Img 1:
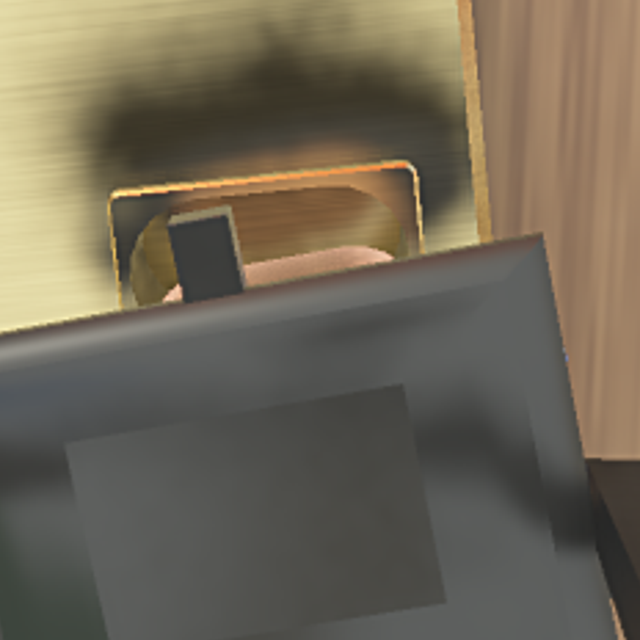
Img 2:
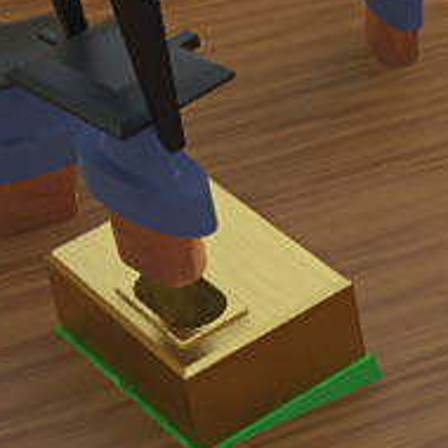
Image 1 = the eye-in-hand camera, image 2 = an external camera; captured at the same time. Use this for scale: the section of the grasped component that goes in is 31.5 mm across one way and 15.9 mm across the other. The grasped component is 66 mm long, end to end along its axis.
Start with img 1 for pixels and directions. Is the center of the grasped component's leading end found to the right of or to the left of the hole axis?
right

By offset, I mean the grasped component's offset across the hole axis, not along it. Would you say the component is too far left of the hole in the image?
No

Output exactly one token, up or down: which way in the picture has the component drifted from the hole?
down

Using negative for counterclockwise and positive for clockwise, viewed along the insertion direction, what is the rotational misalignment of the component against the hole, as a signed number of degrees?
-5.4°

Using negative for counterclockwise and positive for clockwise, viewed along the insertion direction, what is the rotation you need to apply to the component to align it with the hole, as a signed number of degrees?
+5.4°

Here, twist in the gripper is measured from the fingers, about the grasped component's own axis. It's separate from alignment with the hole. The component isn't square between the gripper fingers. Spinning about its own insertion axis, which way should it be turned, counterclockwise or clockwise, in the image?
clockwise

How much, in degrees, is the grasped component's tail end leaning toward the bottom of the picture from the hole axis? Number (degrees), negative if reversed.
0.2
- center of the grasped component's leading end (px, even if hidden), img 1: (287, 323)
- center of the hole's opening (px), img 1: (269, 267)
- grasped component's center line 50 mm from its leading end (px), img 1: (265, 462)
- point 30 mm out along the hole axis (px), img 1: (266, 329)
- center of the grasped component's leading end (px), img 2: (163, 261)
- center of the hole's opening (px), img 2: (179, 295)
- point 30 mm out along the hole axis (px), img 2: (160, 209)
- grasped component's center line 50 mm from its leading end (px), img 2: (126, 108)
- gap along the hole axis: 15 mm
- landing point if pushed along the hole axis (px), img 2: (173, 304)
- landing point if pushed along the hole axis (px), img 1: (288, 292)

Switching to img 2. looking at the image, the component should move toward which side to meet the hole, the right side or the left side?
the right side

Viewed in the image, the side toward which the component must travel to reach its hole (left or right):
Right
